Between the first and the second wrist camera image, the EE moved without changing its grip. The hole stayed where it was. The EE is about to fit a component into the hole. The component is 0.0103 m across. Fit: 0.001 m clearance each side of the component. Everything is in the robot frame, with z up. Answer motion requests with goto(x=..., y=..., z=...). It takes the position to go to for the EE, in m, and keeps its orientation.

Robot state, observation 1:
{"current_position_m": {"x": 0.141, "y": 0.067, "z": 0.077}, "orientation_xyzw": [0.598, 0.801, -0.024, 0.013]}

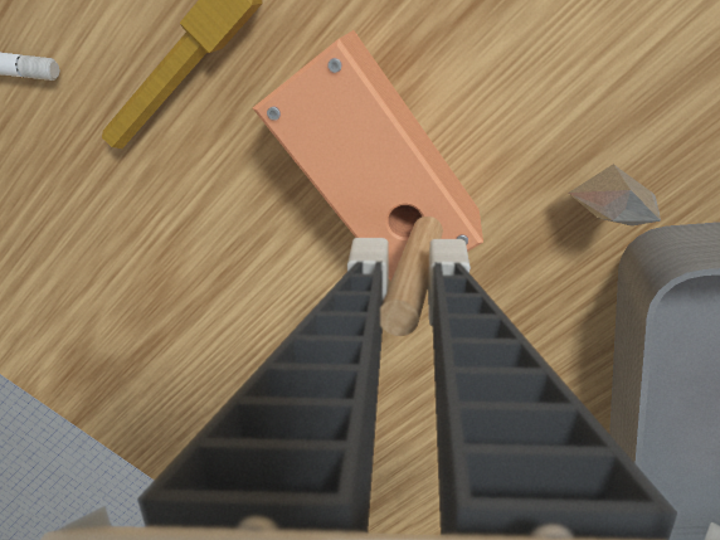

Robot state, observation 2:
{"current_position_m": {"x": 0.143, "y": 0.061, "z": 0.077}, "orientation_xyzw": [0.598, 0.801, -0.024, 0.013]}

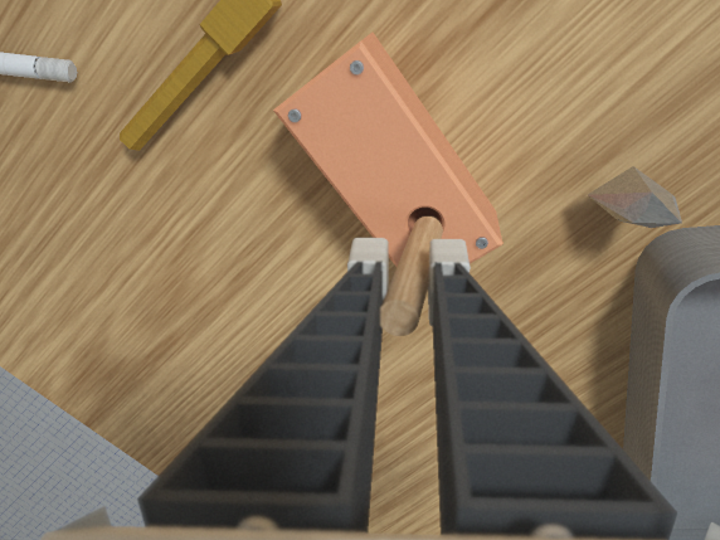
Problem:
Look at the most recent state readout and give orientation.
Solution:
[0.598, 0.801, -0.024, 0.013]
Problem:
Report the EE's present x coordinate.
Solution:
0.143 m
